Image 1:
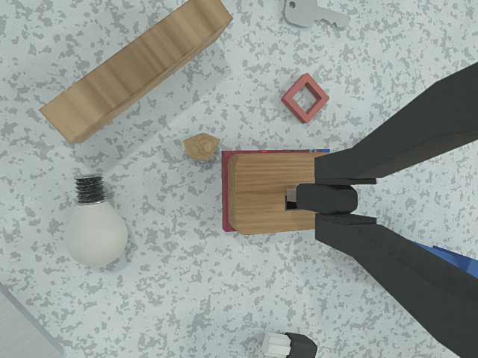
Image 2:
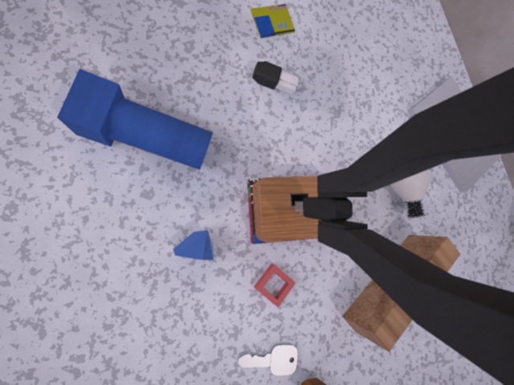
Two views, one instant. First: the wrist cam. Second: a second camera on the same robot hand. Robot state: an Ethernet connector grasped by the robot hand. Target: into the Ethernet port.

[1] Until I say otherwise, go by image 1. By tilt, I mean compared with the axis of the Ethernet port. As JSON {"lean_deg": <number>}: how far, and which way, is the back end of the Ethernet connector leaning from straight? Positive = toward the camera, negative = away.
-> {"lean_deg": 1.9}
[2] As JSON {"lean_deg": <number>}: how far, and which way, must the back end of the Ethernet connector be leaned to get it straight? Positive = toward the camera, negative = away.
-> {"lean_deg": -1.9}
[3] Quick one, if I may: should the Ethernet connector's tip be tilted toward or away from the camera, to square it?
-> Toward
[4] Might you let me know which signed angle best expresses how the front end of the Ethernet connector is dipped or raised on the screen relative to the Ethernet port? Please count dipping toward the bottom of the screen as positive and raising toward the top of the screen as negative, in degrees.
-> +4.8°
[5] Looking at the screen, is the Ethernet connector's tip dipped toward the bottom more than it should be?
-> Yes
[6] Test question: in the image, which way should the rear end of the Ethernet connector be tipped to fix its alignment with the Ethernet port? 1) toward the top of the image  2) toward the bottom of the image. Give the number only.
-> 2
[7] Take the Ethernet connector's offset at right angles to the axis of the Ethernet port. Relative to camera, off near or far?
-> Near
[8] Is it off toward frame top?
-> Yes
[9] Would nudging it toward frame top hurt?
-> Yes
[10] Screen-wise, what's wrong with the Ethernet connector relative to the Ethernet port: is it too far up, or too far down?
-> It's too far up on the screen.
